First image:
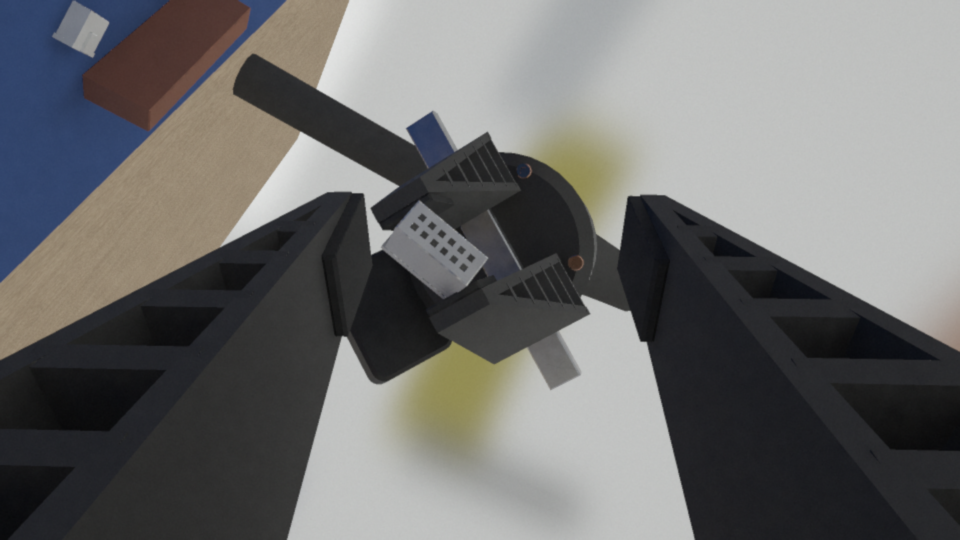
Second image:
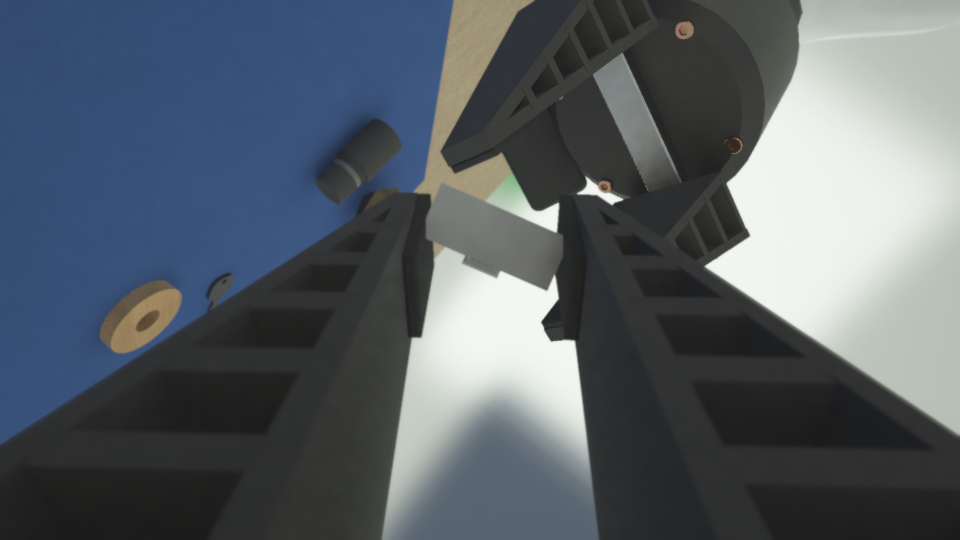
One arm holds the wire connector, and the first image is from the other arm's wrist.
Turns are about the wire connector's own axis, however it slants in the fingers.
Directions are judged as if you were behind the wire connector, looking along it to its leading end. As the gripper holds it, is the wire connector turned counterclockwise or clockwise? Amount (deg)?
23 degrees clockwise
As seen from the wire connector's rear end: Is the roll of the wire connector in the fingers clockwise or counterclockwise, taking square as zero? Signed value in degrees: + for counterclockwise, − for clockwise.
-23
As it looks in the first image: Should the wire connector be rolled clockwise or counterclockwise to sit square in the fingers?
Clockwise
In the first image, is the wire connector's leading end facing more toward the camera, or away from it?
Toward
